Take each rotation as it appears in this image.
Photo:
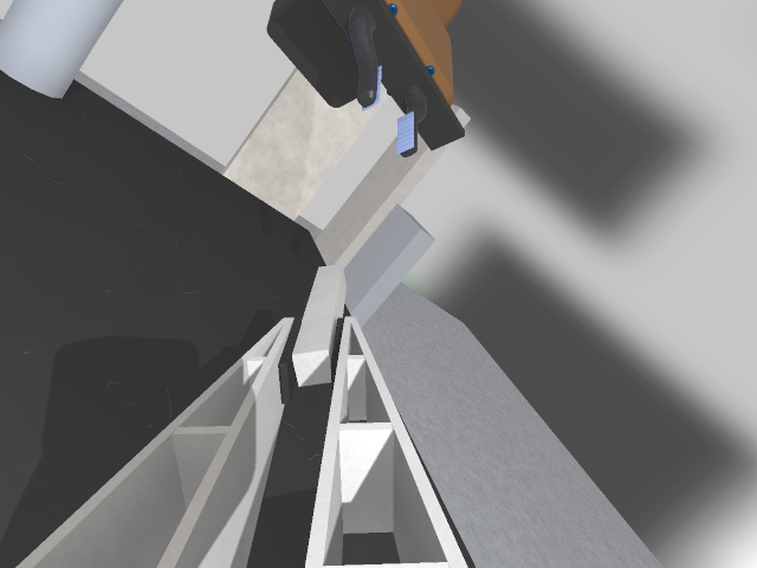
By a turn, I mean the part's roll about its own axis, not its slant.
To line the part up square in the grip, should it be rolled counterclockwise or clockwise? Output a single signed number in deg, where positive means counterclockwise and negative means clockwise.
-8
